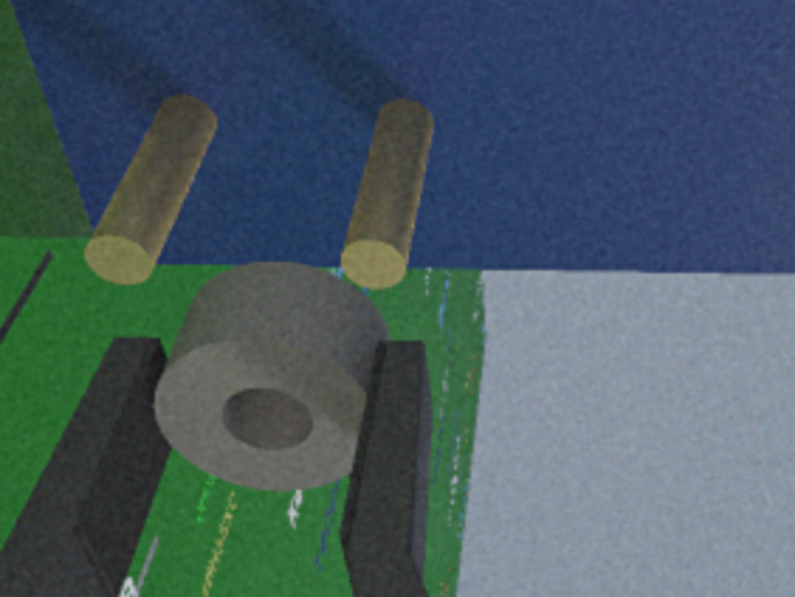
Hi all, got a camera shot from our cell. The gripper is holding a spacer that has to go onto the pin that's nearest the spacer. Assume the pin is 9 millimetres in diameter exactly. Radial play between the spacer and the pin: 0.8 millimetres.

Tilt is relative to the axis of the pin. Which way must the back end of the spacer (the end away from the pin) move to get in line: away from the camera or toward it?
Away from the camera
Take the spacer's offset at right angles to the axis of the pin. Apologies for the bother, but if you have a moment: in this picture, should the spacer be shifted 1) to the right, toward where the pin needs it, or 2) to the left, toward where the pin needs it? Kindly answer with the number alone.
1
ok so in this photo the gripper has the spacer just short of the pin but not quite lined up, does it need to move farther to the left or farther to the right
farther to the right
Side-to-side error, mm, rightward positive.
-8.0 mm
